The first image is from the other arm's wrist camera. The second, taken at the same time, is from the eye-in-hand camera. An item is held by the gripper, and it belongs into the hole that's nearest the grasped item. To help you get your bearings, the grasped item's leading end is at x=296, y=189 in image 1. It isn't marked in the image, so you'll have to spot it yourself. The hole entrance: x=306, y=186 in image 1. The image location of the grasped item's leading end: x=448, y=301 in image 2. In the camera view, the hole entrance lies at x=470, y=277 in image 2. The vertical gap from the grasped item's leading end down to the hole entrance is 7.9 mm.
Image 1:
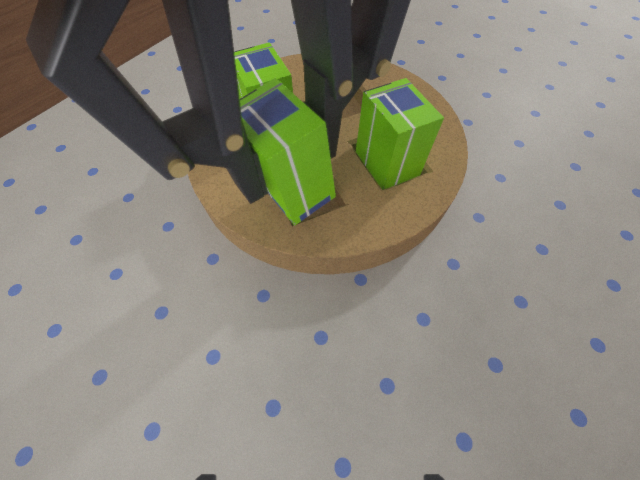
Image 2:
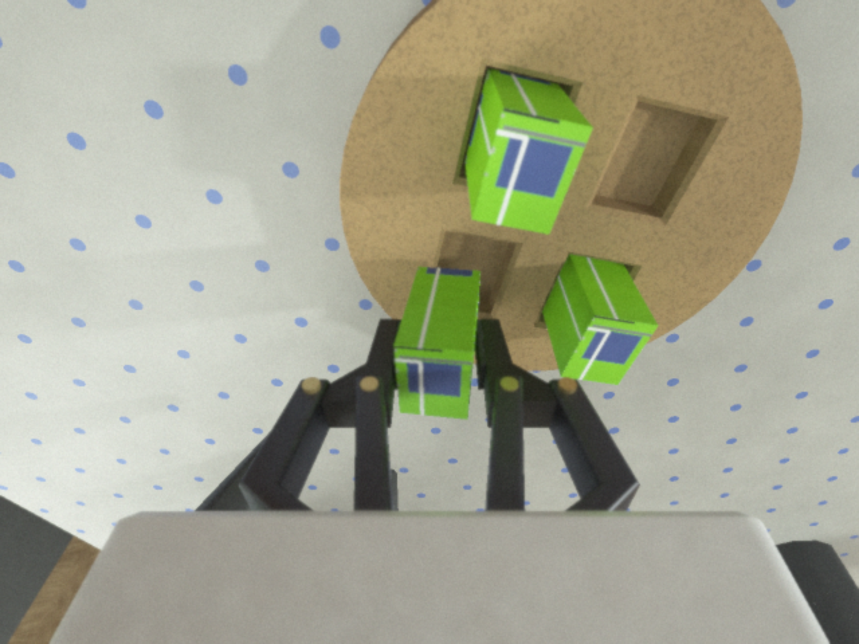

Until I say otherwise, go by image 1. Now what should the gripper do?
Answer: Swing the item's back end 7° right and 3° away from the camera, pivoting on its leading end. Twist it 12° clockwise, as seen from its back end. Move the item 4.4 mm right and 7.8 mm away from the camera. Then guide it straight in.
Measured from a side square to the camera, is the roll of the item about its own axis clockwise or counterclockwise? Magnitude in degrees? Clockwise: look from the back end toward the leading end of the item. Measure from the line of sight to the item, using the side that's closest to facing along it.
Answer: 19° counterclockwise
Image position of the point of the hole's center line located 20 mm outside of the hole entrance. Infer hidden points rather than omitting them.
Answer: x=303, y=153
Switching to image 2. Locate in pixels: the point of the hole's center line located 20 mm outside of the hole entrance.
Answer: x=473, y=313
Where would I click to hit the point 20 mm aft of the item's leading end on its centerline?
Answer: x=441, y=339
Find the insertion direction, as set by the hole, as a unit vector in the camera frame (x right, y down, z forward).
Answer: [0.00, -0.64, 0.77]
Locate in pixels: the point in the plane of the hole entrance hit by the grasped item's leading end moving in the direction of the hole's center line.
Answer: x=448, y=288
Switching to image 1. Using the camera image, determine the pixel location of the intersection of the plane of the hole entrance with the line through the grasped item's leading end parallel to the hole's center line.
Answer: x=297, y=200
